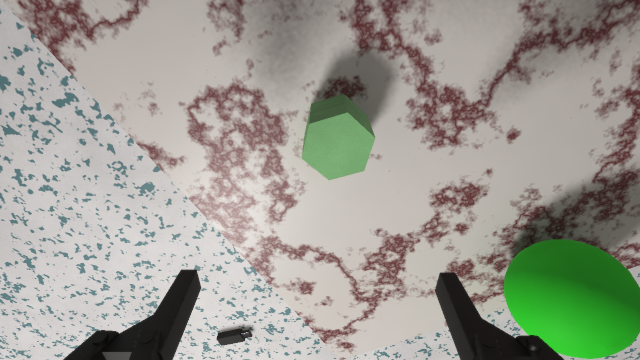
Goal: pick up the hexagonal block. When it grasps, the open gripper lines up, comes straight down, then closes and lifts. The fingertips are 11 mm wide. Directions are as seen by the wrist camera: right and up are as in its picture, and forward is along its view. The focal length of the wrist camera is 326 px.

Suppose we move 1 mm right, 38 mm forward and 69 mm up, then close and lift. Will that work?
Yes.
